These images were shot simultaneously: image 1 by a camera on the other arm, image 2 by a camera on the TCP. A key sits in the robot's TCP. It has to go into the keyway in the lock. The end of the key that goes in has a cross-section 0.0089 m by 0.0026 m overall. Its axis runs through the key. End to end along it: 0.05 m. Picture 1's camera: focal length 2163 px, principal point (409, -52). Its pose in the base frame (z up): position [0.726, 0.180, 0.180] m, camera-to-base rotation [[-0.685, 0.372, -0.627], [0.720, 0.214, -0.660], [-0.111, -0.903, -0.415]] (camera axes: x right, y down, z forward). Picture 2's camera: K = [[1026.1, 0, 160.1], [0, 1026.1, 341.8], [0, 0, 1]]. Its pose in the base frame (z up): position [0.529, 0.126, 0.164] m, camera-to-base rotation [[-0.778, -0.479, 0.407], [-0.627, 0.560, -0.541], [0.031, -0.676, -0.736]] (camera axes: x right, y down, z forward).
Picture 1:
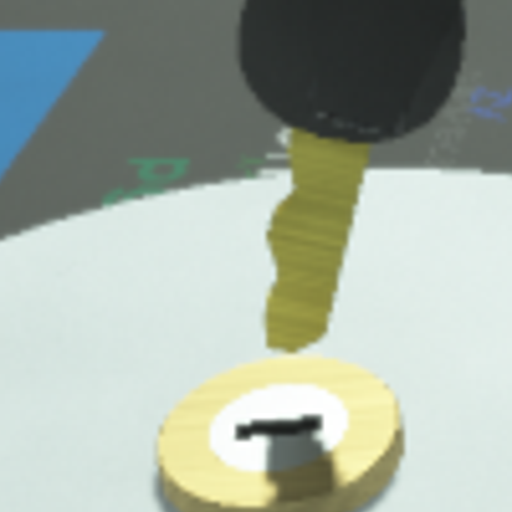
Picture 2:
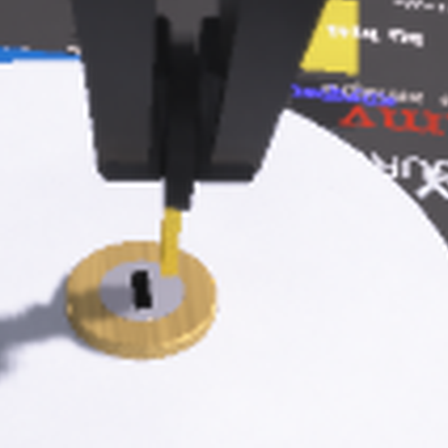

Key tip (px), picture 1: (281, 344)
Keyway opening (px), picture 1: (278, 427)
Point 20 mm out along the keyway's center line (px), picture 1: (251, 271)
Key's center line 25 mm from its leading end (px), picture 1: (325, 150)
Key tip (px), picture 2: (167, 261)
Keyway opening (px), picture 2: (141, 290)
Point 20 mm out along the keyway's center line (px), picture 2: (143, 200)
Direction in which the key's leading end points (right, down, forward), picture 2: [-0.03, 0.41, 0.91]
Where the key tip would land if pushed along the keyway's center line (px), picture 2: (165, 294)
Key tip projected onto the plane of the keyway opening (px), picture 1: (290, 403)
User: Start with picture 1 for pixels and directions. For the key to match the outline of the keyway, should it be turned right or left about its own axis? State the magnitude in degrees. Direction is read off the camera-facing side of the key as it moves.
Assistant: Right, 5 deg
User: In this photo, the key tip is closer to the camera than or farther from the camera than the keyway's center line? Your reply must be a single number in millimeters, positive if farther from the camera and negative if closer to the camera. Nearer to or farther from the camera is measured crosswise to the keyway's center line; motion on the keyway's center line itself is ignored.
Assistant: 3.9
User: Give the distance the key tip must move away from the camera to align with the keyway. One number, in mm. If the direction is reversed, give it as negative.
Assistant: -3.9
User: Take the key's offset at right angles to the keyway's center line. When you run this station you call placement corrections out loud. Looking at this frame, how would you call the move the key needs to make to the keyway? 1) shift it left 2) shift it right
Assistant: 1
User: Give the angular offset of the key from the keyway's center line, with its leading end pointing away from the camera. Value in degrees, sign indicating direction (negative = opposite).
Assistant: 4
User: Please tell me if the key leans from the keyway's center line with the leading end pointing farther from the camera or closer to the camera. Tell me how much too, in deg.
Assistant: Farther, 4 deg
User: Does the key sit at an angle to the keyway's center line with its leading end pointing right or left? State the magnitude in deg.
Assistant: Left, 18 deg
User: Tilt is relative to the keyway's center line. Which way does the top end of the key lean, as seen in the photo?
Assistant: Right
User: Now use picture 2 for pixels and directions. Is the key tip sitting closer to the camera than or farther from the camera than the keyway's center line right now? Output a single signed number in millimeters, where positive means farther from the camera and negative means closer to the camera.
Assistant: -0.7
